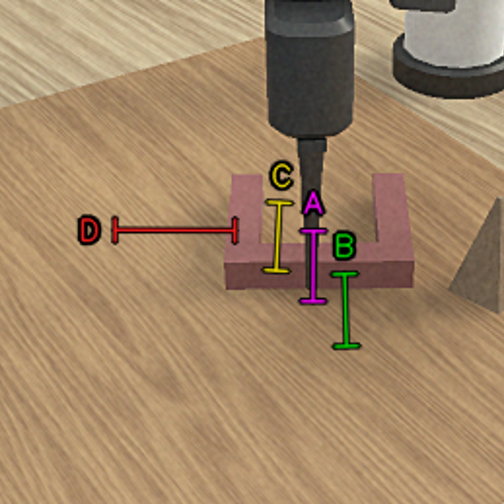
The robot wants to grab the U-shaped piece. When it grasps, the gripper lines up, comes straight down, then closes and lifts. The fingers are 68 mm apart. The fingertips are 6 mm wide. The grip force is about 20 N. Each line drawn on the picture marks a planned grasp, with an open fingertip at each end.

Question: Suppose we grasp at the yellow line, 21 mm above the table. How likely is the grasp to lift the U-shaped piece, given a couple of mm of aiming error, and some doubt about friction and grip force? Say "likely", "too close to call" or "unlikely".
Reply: unlikely
